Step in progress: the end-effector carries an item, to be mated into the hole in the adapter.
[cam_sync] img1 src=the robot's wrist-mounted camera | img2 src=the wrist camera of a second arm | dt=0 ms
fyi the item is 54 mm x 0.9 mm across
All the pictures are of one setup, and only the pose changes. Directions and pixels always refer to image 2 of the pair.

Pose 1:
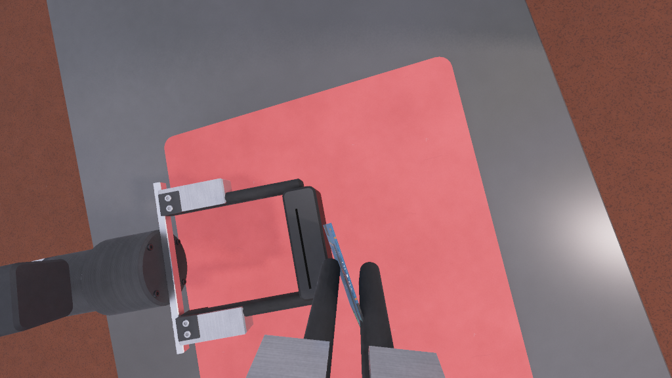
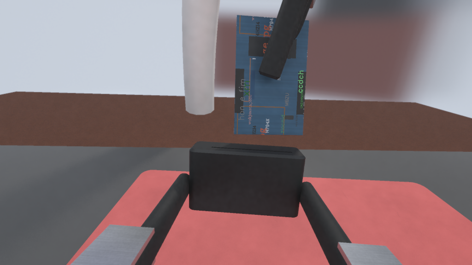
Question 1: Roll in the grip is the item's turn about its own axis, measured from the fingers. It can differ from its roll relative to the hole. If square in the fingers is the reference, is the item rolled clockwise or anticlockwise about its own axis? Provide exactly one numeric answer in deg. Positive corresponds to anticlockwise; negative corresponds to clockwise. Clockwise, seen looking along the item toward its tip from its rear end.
24
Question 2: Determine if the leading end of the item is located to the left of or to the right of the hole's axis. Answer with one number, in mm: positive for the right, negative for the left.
11.4
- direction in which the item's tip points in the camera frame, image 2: [-0.02, 1.00, 0.09]

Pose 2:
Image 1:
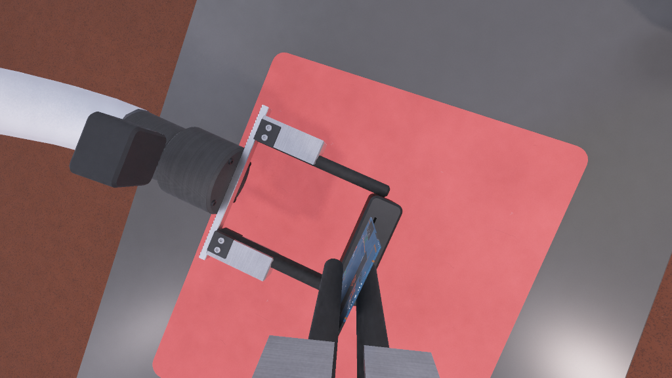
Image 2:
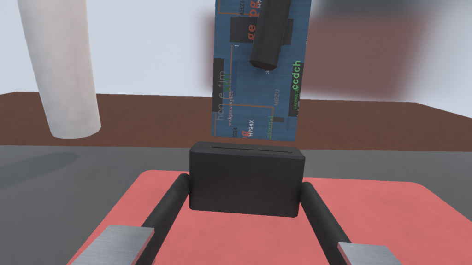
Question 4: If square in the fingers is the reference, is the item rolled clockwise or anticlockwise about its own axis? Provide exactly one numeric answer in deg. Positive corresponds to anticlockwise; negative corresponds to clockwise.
-20
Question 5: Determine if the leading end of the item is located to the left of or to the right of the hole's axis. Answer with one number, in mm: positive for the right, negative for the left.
0.1
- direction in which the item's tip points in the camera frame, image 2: [-0.05, 0.98, 0.21]

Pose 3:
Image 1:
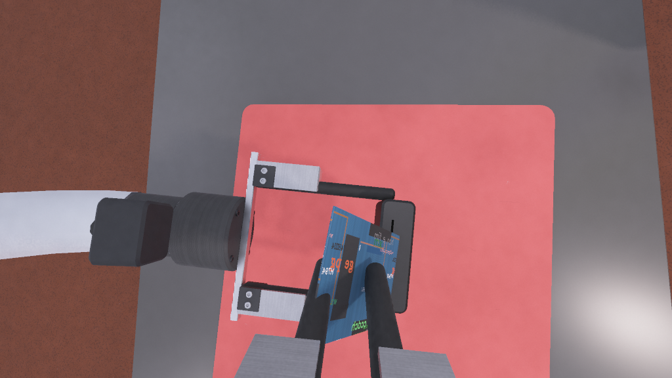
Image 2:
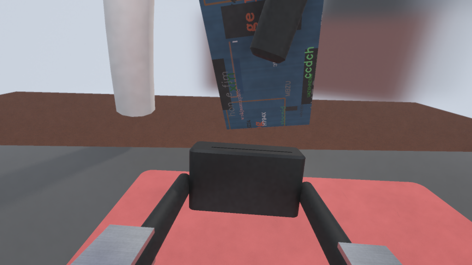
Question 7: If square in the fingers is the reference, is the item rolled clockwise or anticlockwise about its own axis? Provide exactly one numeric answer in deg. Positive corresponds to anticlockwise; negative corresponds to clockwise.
-7
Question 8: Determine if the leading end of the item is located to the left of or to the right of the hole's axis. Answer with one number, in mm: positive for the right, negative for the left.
8.9
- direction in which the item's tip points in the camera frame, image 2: [0.14, 0.76, 0.64]

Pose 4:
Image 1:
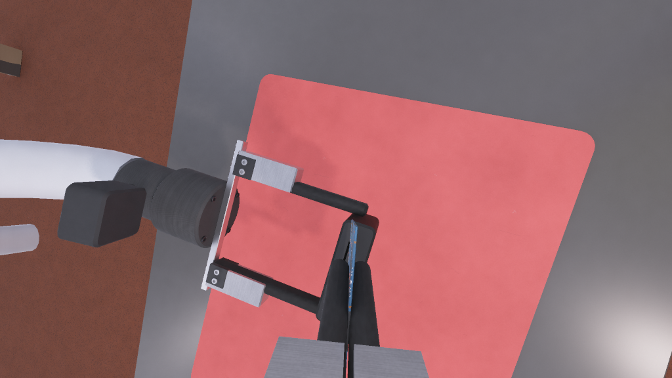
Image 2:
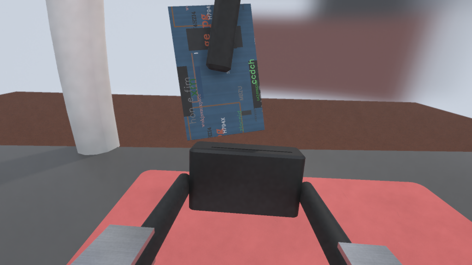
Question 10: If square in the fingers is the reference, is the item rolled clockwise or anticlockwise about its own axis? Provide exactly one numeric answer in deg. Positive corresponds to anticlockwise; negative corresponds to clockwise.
0
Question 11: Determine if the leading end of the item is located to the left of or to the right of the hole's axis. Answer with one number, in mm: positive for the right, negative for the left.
-17.3
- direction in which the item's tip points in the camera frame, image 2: [0.12, 0.99, 0.09]

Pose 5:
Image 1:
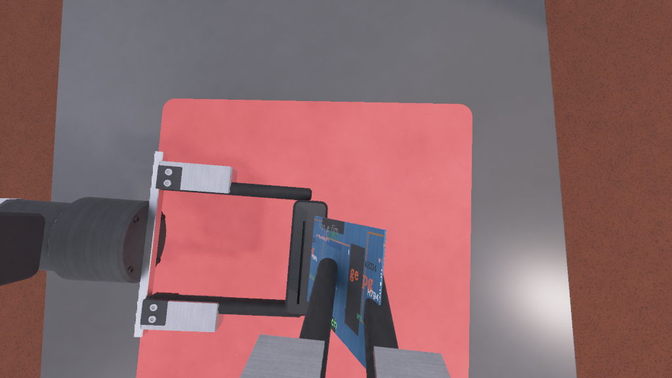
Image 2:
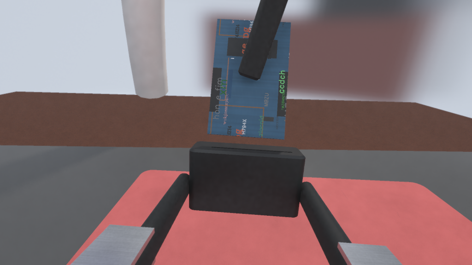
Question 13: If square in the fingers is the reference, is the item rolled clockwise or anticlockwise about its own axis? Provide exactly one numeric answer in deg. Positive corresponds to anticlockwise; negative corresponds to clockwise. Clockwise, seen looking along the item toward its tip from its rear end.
0
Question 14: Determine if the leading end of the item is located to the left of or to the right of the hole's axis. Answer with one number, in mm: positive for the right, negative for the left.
-4.8
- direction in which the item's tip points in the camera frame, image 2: [-0.08, 0.99, -0.08]
